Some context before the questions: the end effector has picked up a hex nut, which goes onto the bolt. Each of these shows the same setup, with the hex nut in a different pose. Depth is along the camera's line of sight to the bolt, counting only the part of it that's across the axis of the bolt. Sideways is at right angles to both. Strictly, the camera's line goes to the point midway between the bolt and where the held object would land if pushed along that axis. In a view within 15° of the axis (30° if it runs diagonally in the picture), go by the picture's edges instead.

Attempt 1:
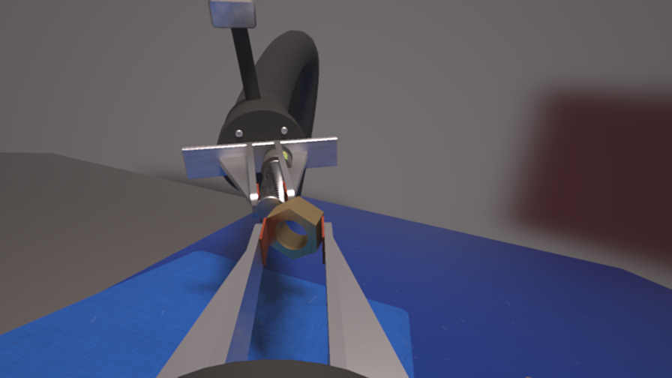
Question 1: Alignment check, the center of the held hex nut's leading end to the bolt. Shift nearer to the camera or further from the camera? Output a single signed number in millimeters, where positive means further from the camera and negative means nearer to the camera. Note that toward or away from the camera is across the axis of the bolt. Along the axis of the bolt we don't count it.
-2
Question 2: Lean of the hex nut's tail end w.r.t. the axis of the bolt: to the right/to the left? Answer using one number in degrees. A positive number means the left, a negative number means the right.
20.3
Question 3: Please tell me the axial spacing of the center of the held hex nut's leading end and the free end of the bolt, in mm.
6 mm

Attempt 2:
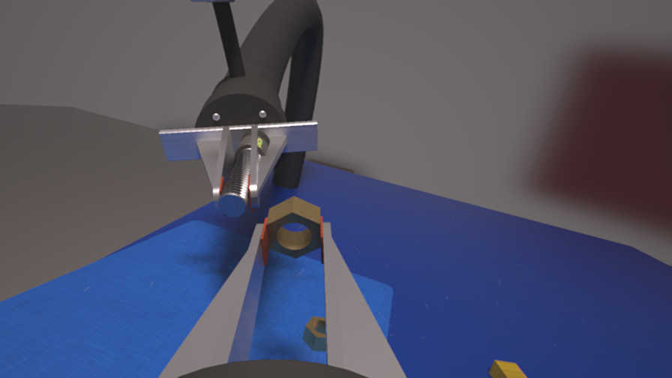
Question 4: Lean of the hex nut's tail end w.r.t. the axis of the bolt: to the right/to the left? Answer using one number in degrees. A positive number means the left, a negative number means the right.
-0.3
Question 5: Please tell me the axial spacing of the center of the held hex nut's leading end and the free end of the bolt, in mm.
10 mm

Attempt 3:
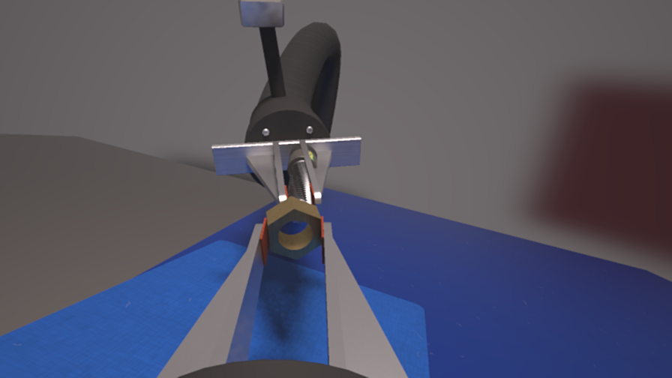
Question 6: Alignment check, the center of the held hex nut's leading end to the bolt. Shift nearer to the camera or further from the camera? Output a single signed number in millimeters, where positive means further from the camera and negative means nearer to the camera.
1
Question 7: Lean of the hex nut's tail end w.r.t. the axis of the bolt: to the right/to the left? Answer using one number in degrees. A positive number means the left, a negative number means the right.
-10.4
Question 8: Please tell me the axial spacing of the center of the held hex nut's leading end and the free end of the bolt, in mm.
11 mm

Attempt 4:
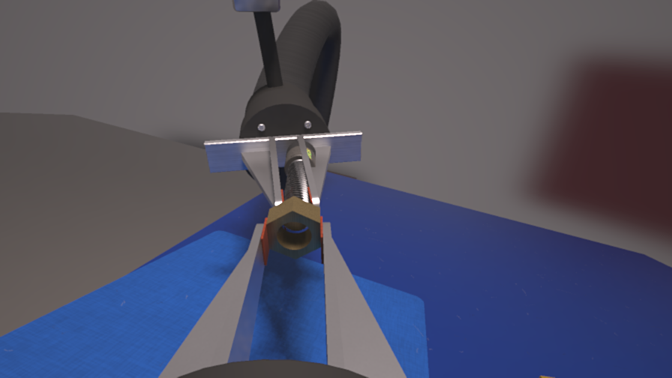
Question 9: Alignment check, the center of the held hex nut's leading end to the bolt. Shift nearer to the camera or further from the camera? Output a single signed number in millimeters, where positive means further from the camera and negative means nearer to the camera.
0
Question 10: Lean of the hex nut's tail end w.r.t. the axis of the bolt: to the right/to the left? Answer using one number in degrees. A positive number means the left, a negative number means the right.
0.0
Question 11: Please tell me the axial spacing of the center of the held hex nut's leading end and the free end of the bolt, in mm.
0 mm

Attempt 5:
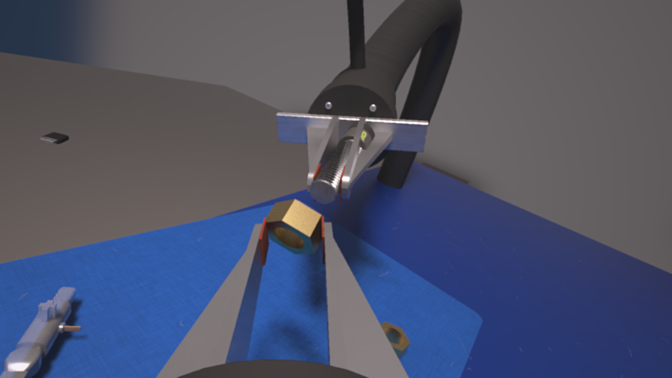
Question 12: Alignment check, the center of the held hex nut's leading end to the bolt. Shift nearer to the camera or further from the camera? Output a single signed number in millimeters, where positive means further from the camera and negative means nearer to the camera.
-6
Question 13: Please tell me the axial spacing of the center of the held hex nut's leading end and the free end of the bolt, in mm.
19 mm

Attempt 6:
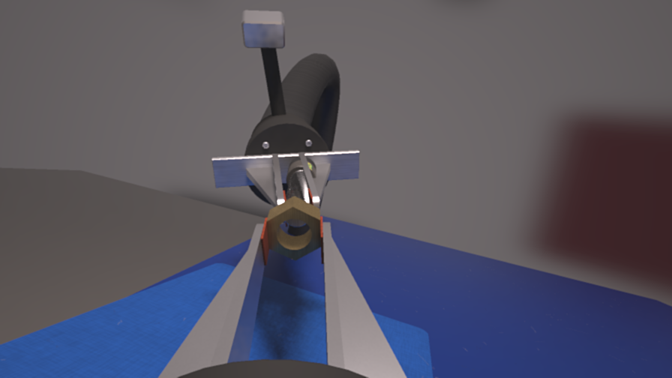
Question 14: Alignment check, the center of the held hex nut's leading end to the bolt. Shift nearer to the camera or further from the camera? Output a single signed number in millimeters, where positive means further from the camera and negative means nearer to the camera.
0
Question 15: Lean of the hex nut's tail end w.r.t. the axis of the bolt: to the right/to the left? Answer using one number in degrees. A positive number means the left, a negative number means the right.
-0.6
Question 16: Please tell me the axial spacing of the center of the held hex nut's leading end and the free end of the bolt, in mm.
9 mm

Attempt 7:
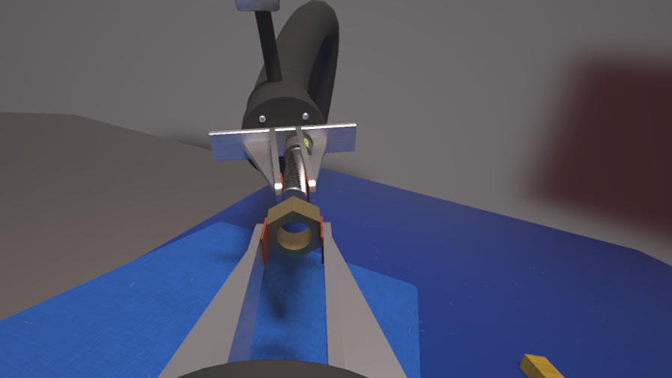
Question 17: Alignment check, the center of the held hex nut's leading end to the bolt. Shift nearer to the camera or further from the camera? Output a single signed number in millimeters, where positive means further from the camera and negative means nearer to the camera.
0
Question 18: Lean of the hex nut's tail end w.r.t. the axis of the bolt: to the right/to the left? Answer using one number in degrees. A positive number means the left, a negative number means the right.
-2.5
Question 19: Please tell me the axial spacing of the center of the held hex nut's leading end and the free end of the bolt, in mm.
20 mm

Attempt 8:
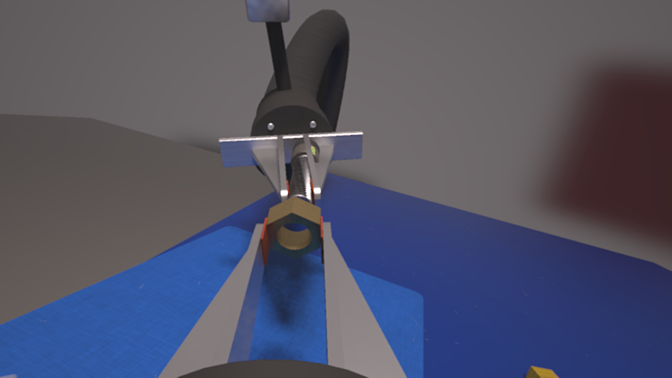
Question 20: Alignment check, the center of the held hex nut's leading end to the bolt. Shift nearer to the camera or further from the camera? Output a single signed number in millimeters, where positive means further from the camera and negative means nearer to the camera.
6
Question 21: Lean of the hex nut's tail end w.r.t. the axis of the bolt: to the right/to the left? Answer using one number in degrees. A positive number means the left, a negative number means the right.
-1.1
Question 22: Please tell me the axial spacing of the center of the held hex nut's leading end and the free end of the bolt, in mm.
22 mm
